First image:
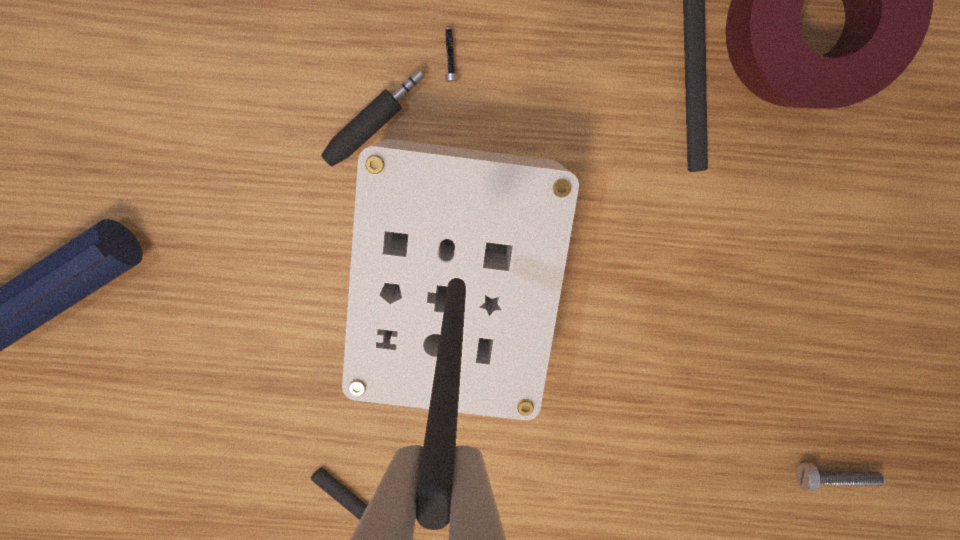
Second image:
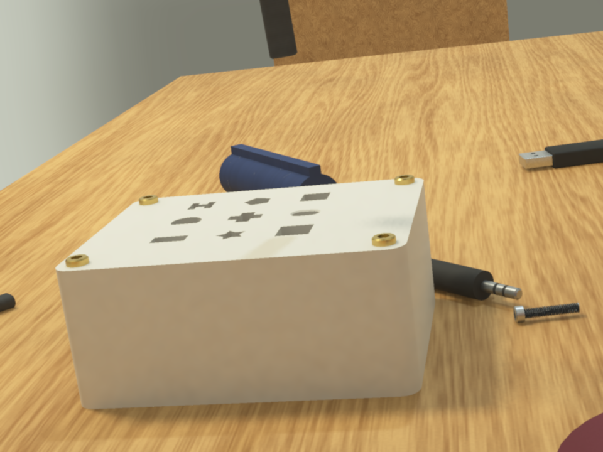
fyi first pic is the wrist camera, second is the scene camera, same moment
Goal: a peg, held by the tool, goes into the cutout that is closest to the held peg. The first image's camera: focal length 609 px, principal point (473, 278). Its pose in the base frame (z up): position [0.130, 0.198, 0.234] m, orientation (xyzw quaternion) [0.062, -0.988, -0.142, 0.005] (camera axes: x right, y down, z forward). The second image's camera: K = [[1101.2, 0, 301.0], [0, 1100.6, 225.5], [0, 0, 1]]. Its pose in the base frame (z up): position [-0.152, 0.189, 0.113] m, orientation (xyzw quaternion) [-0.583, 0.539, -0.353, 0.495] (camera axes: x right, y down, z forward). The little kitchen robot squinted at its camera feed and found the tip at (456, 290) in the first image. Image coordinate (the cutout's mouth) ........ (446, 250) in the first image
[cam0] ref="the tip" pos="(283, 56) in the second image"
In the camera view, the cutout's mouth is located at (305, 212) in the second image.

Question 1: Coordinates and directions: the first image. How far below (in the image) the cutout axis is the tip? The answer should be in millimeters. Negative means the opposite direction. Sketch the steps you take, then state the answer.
Tip at (456, 290), cutout at (446, 250)
Gap along the axis ≈ 43.5 mm
Pushed straight in, it lands at (461, 250)
Its miss has a component of 0.3 px down in the image
Scale that way ≈ 2.93 px/mm
Offset = 0.3 / 2.93 = 0.1 mm
Answer: 0.1
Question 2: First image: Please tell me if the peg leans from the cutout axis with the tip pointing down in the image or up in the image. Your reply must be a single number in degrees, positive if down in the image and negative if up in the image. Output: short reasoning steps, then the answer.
Tip at (456, 290)
50 mm back along its center line: (446, 385)
If it were straight, that would be at (447, 372)
The difference has a component of 13.4 px down in the image
At about 4.95 px/mm, that's 13.4 / 4.95 = 2.7 mm
Its rear end leans asin(2.7 / 50) = 3° that way, so its tip points up in the image
Answer: -3
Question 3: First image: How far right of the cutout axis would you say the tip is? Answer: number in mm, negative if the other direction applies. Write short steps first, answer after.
Tip at (456, 290), cutout at (446, 250)
Gap along the axis ≈ 43.5 mm
Pushed straight in, it lands at (461, 250)
Its miss has a component of 14.6 px right
Scale that way ≈ 3.02 px/mm
Offset = 14.6 / 3.02 = 4.8 mm
Answer: 4.8
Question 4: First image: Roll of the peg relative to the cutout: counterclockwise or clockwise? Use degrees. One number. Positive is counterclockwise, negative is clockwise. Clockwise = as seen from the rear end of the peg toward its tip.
7
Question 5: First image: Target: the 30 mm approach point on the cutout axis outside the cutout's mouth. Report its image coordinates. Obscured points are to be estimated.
(441, 275)
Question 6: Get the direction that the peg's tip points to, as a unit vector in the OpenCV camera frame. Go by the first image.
[0.01, -0.33, 0.94]
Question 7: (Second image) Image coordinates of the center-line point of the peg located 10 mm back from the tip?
(276, 18)
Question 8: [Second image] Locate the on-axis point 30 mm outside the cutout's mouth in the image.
(291, 104)
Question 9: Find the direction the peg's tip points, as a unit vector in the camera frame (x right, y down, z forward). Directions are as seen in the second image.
[0.18, 0.95, 0.25]
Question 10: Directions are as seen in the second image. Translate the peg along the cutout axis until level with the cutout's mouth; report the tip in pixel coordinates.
(304, 217)
